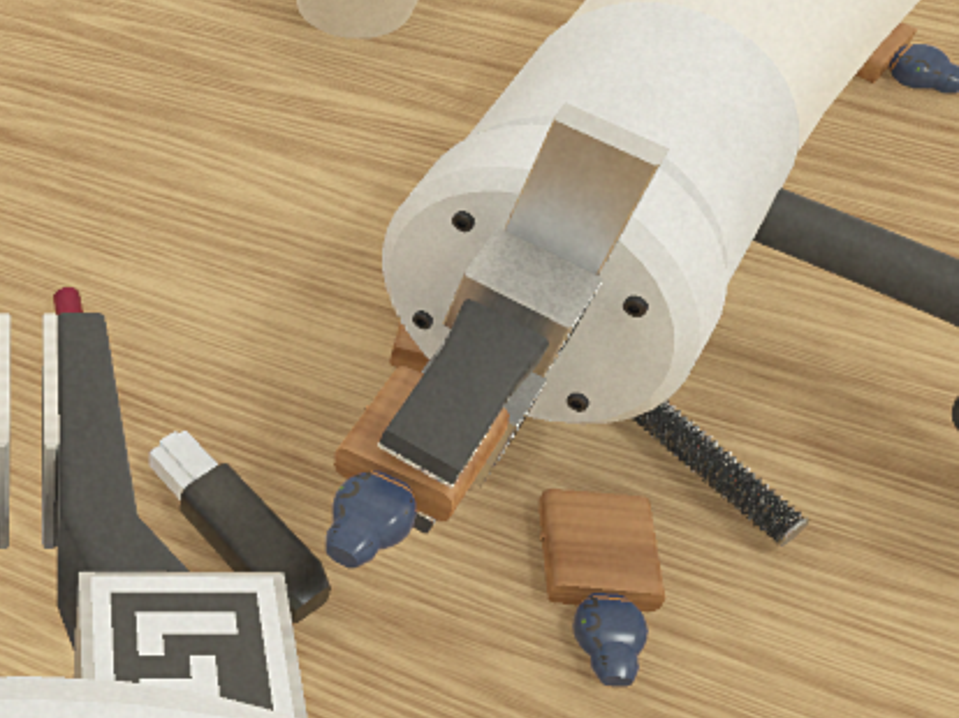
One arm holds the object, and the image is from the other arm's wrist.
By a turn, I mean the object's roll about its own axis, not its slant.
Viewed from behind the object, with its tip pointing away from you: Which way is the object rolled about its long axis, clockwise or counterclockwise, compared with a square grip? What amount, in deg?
10° clockwise

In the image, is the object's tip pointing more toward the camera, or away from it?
Toward
